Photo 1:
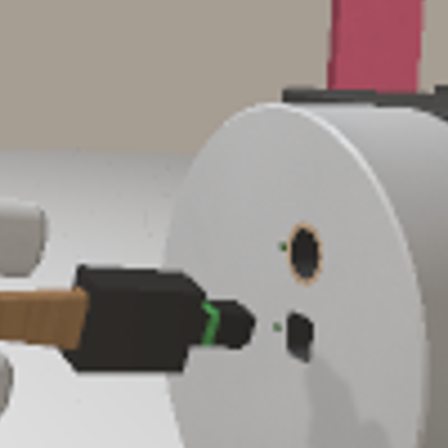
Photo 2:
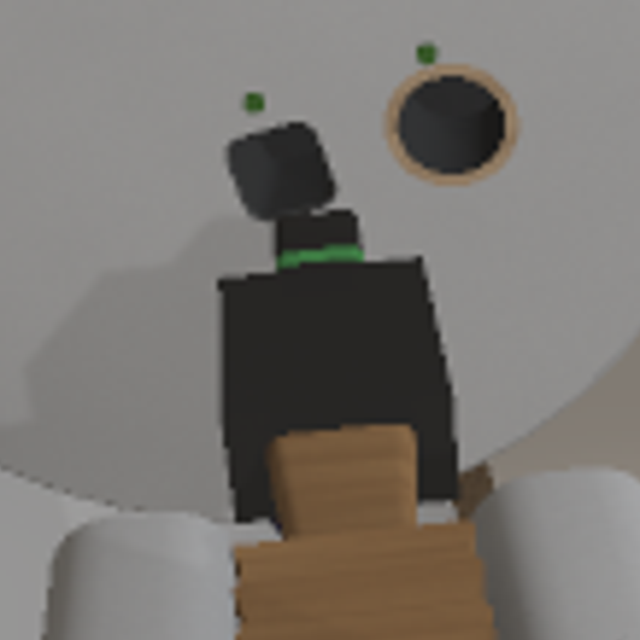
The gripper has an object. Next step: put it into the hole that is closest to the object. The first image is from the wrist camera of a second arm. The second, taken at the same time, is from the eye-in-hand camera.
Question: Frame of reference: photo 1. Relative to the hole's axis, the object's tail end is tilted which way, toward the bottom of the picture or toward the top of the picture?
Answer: up
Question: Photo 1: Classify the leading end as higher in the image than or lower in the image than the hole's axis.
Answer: higher
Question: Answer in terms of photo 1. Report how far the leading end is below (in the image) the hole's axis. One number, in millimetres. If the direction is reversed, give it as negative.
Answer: -3
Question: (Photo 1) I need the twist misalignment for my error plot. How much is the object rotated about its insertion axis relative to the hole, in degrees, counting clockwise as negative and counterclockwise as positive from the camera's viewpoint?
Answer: -13.6°
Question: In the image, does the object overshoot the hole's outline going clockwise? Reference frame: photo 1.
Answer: Yes.
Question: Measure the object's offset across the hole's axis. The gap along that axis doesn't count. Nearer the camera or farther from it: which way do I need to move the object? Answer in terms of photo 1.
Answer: Farther from it.
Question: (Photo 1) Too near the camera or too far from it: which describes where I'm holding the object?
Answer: Too near the camera.
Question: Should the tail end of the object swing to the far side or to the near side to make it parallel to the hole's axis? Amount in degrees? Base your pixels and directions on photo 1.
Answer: 4.5° to the far side
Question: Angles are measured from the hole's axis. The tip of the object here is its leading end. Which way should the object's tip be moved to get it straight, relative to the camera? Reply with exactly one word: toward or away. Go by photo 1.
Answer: toward
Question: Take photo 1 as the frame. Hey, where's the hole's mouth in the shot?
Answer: [299, 336]
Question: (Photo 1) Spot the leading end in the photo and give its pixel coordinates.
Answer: [245, 324]
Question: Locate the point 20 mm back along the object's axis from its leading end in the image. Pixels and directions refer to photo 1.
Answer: [152, 321]
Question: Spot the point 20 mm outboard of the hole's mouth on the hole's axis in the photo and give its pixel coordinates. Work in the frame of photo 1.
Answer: [209, 347]
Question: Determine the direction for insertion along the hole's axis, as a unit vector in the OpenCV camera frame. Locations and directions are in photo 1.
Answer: [0.82, -0.09, 0.57]
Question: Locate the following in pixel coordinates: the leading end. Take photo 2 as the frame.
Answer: [316, 241]
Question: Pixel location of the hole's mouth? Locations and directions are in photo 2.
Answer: [280, 172]
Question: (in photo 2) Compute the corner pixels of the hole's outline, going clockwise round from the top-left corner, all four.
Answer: [223, 145], [308, 121], [337, 199], [253, 222]
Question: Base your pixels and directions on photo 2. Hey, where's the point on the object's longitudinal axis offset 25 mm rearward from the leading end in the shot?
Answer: [334, 388]
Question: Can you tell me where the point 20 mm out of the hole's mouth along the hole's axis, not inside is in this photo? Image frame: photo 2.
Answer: [255, 270]
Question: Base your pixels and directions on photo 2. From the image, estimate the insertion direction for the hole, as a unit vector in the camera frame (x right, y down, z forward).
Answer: [0.05, -0.47, 0.88]
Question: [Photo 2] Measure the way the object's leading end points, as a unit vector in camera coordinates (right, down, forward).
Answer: [-0.09, -0.47, 0.88]
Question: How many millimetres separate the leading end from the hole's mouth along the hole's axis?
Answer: 14 mm
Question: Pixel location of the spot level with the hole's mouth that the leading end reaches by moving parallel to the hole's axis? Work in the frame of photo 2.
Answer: [329, 177]
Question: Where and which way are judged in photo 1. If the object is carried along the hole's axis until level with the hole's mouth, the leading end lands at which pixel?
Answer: [305, 318]
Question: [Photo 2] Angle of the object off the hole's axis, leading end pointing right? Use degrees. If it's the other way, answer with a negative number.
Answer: -7.6
